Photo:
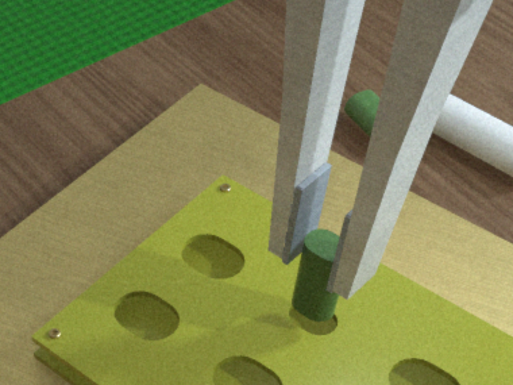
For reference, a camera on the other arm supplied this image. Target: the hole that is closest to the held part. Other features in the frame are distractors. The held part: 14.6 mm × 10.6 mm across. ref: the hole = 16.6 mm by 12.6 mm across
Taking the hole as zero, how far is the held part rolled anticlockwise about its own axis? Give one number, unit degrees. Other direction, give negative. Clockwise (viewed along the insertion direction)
-2
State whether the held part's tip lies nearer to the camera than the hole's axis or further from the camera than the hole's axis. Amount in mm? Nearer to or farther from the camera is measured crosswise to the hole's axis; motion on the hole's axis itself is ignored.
1.3 mm nearer
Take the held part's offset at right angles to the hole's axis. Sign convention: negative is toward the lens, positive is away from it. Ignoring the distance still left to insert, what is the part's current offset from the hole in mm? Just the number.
-1.3
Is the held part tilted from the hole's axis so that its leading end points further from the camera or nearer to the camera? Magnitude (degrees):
0 degrees
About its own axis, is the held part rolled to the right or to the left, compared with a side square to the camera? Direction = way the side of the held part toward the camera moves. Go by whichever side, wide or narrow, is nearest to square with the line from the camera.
left
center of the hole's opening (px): (313, 317)
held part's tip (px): (313, 305)
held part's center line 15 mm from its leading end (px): (320, 274)
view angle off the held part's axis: 42 degrees
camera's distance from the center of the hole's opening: 32.0 cm
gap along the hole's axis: 6.9 mm
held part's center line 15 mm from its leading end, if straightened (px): (320, 274)
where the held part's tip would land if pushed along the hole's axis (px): (309, 319)
